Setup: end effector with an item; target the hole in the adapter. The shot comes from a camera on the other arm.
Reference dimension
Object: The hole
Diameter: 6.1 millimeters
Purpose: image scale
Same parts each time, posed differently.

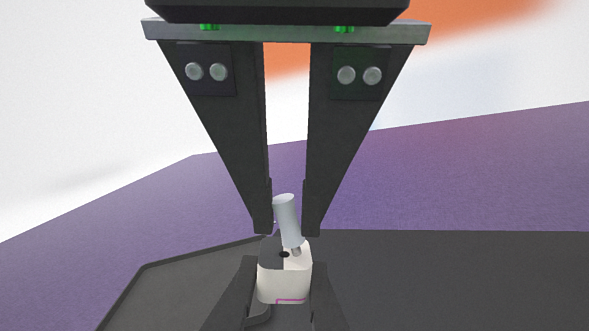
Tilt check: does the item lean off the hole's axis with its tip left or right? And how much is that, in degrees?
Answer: Right, 18°
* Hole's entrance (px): [284, 254]
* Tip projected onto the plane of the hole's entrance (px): [297, 255]

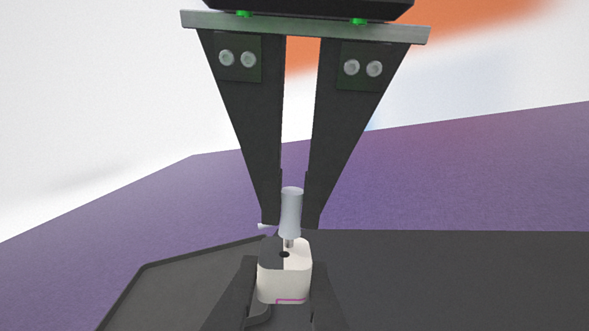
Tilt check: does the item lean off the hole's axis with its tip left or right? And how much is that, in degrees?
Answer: Right, 1°
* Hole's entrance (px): [284, 254]
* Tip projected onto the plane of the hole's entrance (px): [288, 248]

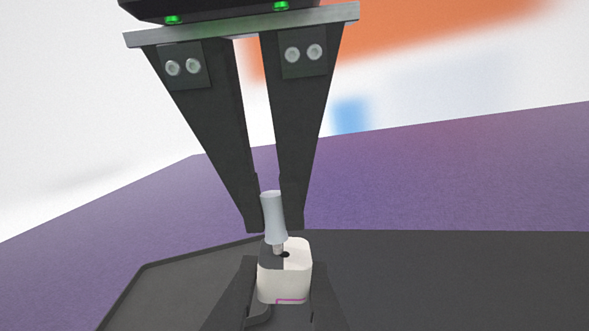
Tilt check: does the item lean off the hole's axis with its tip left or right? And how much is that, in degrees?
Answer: Right, 10°
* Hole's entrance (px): [284, 254]
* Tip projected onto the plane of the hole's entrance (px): [278, 253]

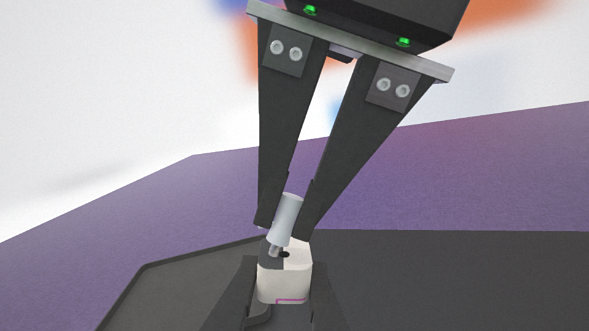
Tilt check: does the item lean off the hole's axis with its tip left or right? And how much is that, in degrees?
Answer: Left, 15°
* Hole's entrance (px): [284, 254]
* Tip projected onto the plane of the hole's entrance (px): [272, 256]

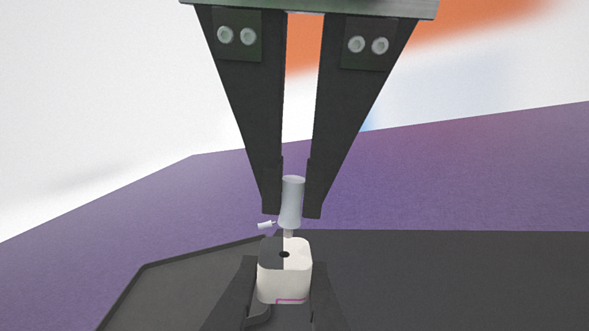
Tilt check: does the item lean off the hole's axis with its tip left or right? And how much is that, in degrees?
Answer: Left, 2°
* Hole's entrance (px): [284, 254]
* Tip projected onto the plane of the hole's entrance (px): [286, 249]

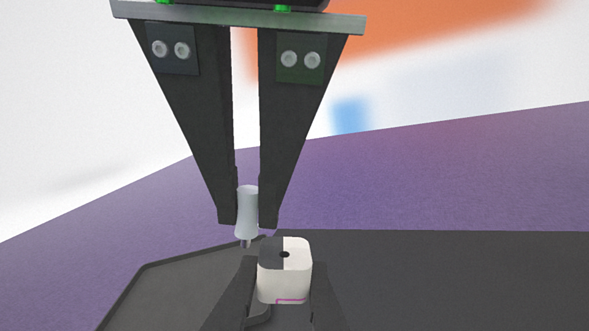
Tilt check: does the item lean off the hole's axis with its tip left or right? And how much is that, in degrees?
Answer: Left, 2°
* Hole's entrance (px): [284, 254]
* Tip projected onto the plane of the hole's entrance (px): [245, 249]

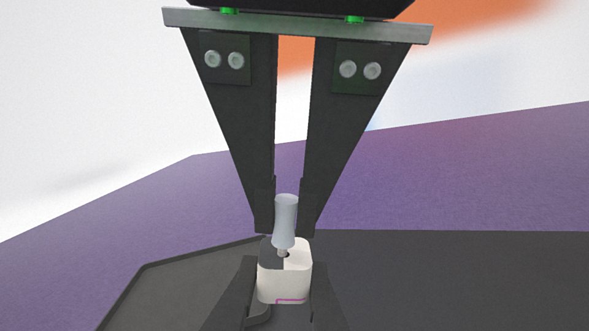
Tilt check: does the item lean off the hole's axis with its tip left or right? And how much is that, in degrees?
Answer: 0°
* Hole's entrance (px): [284, 254]
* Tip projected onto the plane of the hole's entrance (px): [282, 254]

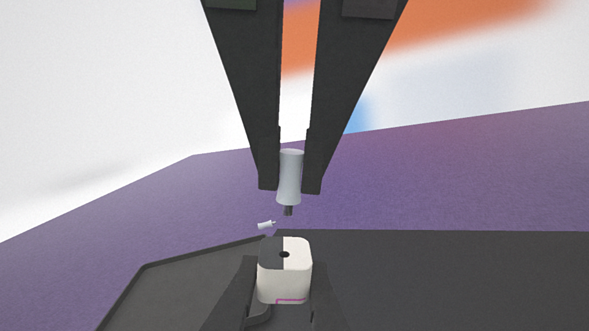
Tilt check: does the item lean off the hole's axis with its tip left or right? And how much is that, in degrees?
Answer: 0°
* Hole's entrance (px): [284, 254]
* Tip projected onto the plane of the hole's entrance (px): [284, 254]
